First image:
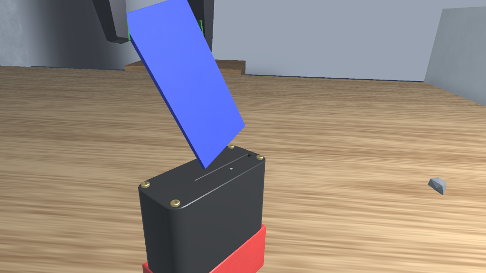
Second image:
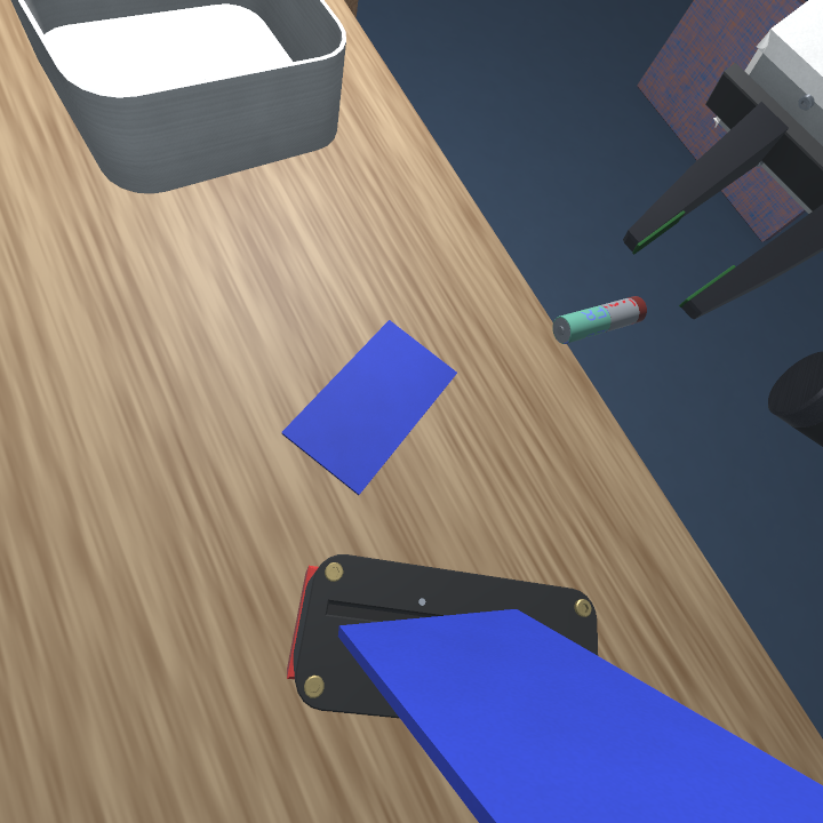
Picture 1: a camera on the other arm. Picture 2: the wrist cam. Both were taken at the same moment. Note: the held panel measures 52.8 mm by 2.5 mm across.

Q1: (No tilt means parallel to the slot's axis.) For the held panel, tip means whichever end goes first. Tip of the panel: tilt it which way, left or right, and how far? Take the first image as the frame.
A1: 25.0° to the left

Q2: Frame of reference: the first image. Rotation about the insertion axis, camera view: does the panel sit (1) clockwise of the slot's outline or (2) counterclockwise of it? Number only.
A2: 2

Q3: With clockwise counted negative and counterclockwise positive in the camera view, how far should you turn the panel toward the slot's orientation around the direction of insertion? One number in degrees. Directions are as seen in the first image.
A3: -8.5°

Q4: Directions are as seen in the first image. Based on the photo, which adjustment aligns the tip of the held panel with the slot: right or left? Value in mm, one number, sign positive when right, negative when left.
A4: 0.0

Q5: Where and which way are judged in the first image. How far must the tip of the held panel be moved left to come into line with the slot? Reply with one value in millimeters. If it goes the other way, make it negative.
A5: 0.0

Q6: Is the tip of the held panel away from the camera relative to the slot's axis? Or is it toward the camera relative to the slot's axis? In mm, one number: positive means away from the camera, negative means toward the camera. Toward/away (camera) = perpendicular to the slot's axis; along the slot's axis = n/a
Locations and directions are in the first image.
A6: 0.0
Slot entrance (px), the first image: (225, 166)
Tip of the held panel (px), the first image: (226, 145)
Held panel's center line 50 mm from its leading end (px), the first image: (192, 78)
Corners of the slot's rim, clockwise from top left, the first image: (195, 180), (247, 153), (251, 155), (199, 182)
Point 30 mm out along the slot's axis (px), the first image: (226, 126)
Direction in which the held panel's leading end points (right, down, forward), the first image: [0.40, 0.84, 0.37]
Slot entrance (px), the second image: (420, 620)
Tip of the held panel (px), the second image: (435, 621)
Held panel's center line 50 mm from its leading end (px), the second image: (578, 735)
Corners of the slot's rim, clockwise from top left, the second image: (329, 601), (506, 625), (506, 637), (326, 614)
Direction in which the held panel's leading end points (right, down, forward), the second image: [-0.45, -0.01, 0.89]
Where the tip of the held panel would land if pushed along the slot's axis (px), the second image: (420, 619)
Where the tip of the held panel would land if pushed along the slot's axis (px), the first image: (225, 166)

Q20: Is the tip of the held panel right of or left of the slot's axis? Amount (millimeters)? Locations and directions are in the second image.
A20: 0.0 mm
